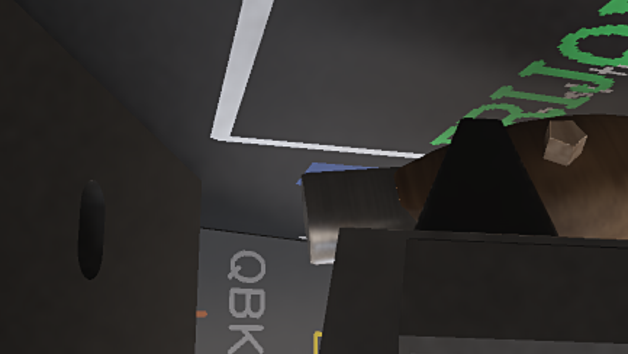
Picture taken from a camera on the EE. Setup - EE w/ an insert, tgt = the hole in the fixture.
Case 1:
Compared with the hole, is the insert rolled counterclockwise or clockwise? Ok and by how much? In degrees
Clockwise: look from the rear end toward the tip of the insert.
Clockwise, 31°

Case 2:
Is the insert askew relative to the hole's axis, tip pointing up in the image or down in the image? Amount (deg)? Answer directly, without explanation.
Down, 5°

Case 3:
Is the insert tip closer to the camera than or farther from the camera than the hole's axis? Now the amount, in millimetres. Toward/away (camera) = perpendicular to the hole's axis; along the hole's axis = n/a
Closer, 6.7 mm

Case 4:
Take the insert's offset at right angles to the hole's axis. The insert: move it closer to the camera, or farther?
Farther

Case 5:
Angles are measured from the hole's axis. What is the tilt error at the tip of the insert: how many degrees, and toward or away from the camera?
9° toward the camera

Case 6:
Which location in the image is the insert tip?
[305, 218]

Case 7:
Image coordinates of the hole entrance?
[92, 229]

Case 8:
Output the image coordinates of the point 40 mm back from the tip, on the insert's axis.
[601, 194]

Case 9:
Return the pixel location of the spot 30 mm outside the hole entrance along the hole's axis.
[332, 229]

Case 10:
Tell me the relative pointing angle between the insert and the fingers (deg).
104°

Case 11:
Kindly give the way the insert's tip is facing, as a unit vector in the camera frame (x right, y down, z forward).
[-0.96, 0.09, -0.28]

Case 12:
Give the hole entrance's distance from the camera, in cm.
10.3 cm

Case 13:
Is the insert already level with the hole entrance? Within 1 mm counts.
No

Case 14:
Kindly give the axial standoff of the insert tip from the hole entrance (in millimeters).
27.2 mm

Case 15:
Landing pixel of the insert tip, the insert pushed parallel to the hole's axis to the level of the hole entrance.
[69, 218]
